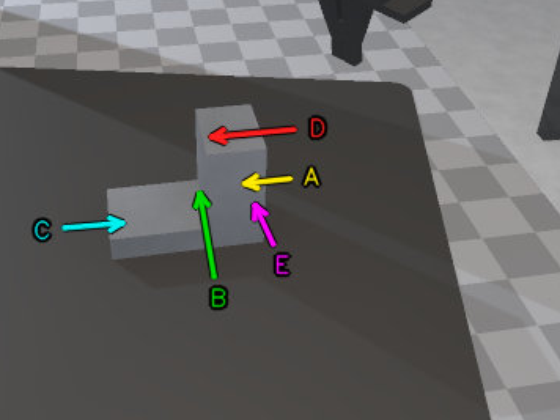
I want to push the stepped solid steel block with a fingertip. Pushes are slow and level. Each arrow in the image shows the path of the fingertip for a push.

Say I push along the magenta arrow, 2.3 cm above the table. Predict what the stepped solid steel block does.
It slides, and turns counterclockwise by about 15° (seen from above).
